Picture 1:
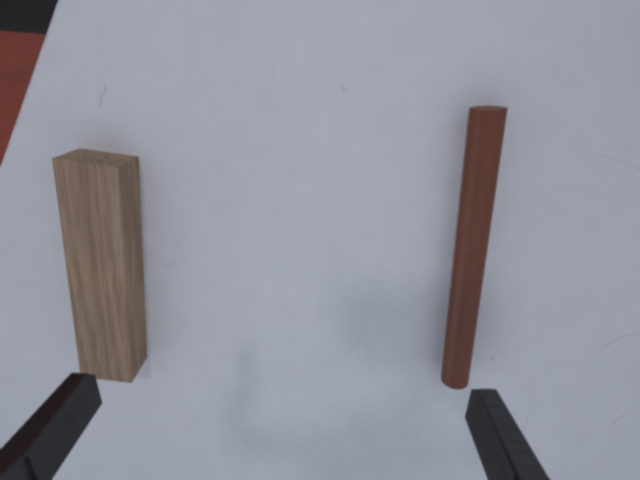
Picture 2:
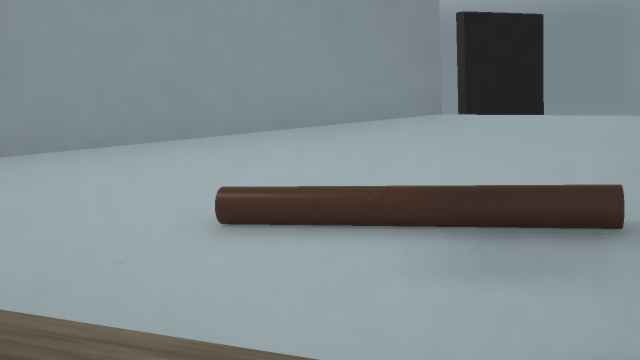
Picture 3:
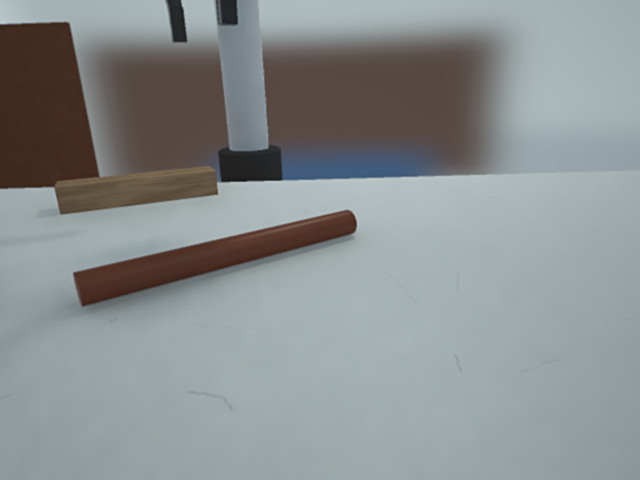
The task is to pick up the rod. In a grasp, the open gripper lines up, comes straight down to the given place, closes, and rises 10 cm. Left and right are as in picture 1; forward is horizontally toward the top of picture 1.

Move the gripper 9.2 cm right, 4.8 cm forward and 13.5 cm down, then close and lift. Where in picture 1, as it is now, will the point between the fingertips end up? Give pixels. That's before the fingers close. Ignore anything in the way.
(482, 134)

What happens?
It's held firmly, and lifts cleanly.
